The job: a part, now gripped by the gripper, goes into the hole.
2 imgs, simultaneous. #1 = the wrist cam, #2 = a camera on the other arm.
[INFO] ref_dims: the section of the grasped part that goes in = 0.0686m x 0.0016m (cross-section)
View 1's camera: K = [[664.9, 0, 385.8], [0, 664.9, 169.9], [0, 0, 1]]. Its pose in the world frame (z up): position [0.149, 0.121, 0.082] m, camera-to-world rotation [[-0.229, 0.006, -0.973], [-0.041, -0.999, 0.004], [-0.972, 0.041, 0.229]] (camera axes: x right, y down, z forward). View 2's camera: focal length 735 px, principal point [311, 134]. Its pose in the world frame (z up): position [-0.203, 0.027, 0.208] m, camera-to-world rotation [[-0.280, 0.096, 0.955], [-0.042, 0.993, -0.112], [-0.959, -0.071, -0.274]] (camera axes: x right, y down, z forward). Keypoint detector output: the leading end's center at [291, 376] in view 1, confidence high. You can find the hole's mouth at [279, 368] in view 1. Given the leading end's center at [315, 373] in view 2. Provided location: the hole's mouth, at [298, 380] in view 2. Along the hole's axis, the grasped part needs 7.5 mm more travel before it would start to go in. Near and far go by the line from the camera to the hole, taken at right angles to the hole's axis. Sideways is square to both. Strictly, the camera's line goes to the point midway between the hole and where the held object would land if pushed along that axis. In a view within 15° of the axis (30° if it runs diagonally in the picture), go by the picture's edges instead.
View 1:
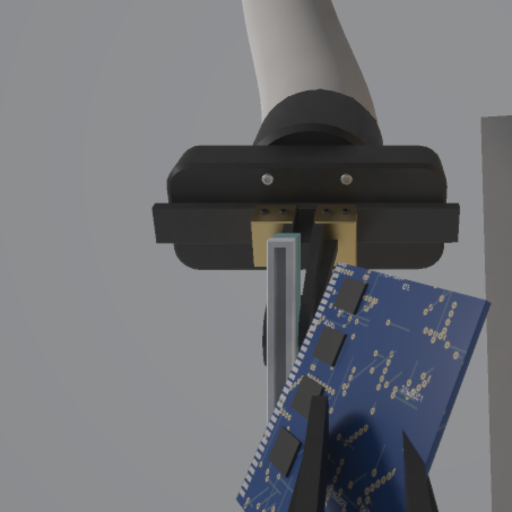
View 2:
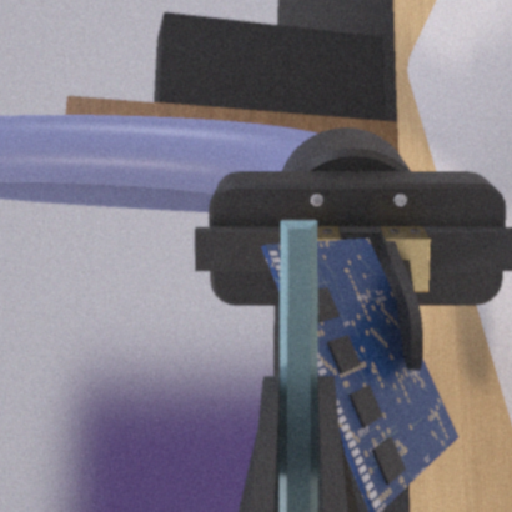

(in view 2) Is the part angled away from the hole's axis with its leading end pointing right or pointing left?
left

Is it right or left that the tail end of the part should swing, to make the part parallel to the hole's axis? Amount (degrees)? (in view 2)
left, 28°

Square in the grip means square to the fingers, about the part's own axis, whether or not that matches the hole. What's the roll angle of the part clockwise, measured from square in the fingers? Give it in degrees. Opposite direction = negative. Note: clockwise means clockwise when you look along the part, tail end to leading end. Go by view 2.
26

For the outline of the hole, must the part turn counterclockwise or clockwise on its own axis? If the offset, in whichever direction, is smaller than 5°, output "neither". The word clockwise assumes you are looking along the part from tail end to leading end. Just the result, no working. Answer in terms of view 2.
counterclockwise

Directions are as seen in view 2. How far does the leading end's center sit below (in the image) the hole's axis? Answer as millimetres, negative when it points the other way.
0

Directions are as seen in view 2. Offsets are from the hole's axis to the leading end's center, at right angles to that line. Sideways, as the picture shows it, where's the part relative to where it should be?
Too far right

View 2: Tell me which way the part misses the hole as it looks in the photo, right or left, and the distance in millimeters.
Right, 4 millimeters
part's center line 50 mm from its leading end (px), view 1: [378, 437]
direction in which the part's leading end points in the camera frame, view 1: [-0.50, 0.01, 0.87]
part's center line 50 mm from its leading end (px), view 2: [389, 342]
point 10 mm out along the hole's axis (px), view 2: [298, 371]
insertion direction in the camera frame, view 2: [0.02, -0.11, -0.99]
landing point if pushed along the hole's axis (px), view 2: [316, 380]
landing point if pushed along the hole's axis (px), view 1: [293, 368]
